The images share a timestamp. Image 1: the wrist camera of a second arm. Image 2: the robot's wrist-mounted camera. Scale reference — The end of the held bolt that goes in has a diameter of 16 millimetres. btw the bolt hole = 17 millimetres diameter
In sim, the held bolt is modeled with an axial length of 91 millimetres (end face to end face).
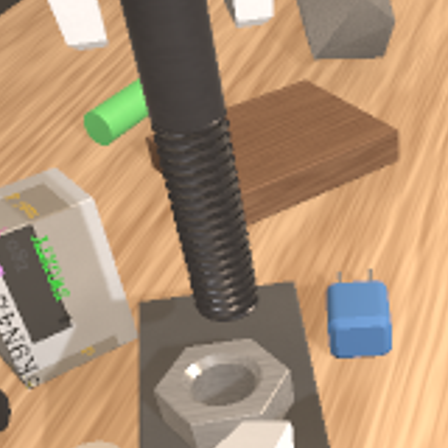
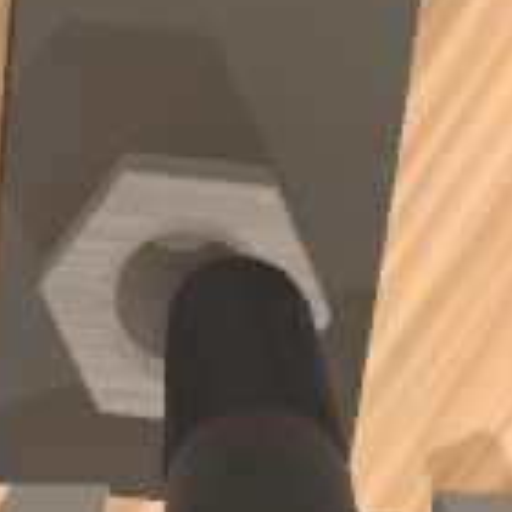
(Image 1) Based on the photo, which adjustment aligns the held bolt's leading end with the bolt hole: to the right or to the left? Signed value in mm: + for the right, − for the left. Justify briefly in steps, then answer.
Tip at (228, 303), bolt hole at (222, 378)
Gap along the axis ≈ 19.6 mm
Pushed straight in, it lands at (241, 364)
Its miss has a component of 21.6 px to the right
Scale that way ≈ 3.85 px/mm
Offset = 21.6 / 3.85 = 5.6 mm
Answer: -5.6
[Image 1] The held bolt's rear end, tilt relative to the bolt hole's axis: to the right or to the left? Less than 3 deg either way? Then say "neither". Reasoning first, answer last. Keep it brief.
Tip at (228, 303)
50 mm back along its center line: (184, 96)
If it were straight, that would be at (184, 96)
The difference has a component of 0.0 px to the left
At about 5.07 px/mm, that's 0.0 / 5.07 = 0.0 mm
Its rear end leans asin(0.0 / 50) = 0° that way
Answer: neither
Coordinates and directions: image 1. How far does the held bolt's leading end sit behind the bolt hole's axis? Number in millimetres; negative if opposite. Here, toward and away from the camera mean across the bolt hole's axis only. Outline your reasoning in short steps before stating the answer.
Image 1: tip at (228, 303), bolt hole at (222, 378)
Image 2: tip at (239, 322), bolt hole at (184, 302)
Let g be the gap along the axis, d the offset away from image 1's camera, and s the offset to the right in image 1
s ≈ 5.6 mm
In image 1 it looks 17.5 mm out along the axis: 0.77 g + 0.64 d - 0.01 s = 17.5
In image 2 it looks 2.2 mm out along the axis: 0.29 g - 0.95 d + 0.06 s = 2.2
Solving: g = 19.5 mm, d = 4.0 mm
Answer: 4.0
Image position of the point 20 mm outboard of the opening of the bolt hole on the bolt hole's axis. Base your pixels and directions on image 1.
(207, 316)
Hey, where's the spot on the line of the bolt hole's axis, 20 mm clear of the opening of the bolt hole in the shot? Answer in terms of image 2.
(185, 356)
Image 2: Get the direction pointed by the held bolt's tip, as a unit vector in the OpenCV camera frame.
[0.06, -0.48, 0.87]
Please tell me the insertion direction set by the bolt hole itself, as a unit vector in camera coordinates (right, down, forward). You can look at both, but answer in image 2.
[0.06, -0.48, 0.87]
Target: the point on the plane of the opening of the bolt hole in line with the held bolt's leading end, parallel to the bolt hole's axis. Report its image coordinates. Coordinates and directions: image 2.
(233, 272)
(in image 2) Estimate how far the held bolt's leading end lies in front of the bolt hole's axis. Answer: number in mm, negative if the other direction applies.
3.4
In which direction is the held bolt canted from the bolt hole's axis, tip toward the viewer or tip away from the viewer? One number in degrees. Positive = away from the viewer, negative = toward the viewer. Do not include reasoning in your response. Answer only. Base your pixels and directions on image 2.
0
